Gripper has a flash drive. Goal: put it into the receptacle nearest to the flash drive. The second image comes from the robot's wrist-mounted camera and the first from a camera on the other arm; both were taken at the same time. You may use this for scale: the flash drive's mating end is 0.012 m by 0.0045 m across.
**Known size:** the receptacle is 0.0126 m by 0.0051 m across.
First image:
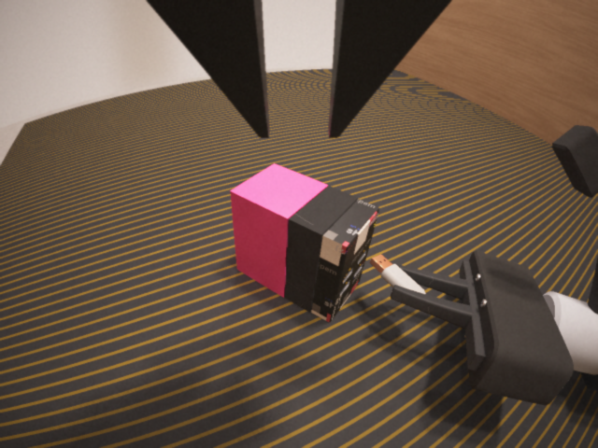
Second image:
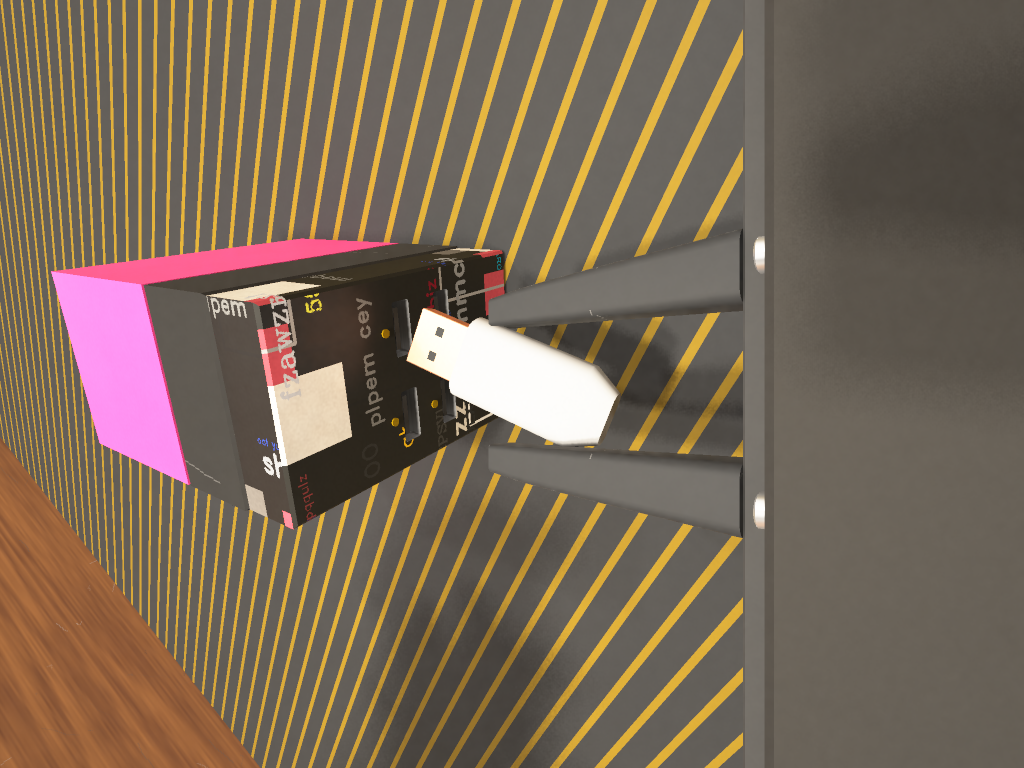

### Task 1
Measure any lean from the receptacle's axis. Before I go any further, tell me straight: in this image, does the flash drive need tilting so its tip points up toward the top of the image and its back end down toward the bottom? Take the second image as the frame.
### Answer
No
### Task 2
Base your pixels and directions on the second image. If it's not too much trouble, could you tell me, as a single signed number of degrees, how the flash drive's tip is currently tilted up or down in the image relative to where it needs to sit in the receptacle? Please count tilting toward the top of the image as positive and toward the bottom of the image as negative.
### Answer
+13.4°
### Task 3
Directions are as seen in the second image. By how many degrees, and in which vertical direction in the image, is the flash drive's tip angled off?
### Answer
13.4° up
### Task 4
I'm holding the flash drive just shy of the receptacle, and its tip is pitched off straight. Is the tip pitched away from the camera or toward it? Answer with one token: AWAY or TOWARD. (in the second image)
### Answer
TOWARD
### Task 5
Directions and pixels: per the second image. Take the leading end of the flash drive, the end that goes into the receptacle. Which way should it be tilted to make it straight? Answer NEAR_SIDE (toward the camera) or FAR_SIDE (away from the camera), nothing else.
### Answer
FAR_SIDE
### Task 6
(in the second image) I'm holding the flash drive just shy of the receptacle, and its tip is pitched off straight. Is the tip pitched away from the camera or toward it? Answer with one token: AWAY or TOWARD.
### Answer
TOWARD
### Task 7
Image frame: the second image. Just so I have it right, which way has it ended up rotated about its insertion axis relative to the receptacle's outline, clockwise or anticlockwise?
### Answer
Clockwise
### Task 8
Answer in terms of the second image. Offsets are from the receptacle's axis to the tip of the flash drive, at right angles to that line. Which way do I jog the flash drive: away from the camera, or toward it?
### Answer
away
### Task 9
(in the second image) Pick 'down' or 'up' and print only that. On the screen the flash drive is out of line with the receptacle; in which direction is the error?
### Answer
down
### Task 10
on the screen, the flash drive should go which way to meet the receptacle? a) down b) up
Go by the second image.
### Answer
b
